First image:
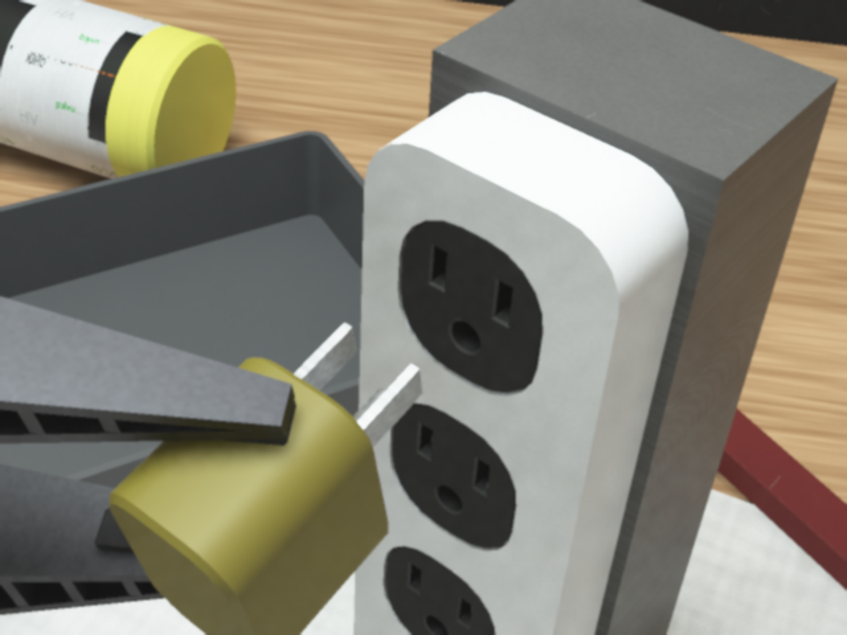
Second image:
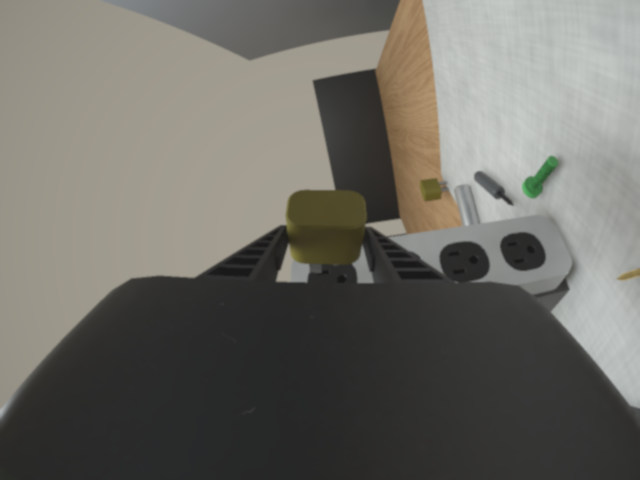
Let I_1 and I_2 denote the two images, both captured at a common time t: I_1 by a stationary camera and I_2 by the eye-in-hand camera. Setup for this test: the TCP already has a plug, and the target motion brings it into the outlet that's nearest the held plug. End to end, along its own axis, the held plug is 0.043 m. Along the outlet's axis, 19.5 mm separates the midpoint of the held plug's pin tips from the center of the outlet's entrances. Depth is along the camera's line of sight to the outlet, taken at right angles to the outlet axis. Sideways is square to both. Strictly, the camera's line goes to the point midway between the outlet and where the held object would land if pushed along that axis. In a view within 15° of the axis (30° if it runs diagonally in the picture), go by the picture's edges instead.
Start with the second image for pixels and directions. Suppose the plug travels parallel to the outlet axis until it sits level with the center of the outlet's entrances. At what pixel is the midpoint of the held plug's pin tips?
(332, 279)

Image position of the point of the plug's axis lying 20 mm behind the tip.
(325, 239)

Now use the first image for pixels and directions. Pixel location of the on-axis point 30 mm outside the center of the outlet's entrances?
(341, 411)

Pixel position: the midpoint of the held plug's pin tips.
(388, 375)

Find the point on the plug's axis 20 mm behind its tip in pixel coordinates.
(300, 469)

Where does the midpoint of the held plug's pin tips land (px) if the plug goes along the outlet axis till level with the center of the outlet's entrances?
(467, 312)

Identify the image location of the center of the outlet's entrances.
(467, 310)

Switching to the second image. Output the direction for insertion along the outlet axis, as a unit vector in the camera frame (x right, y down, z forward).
[0.23, 0.60, 0.77]

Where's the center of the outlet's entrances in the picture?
(331, 280)

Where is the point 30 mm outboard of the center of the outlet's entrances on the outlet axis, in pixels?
(320, 251)

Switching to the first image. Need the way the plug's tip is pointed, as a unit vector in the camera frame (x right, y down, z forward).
[0.62, -0.65, 0.43]

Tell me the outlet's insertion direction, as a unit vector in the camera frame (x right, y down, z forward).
[0.63, -0.49, 0.60]

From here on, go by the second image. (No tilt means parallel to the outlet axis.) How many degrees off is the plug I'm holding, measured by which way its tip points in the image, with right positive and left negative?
-13°

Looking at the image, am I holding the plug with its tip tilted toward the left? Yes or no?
Yes

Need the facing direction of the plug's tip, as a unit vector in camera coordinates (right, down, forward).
[0.00, 0.62, 0.79]

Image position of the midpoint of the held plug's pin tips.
(325, 262)

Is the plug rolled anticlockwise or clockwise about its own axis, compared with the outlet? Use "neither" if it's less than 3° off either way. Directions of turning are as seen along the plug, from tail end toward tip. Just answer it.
neither

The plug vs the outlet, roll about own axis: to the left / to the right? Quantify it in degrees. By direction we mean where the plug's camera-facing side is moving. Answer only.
1° left

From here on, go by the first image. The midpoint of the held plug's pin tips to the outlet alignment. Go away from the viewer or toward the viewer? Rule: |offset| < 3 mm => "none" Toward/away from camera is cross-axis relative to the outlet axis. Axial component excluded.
none
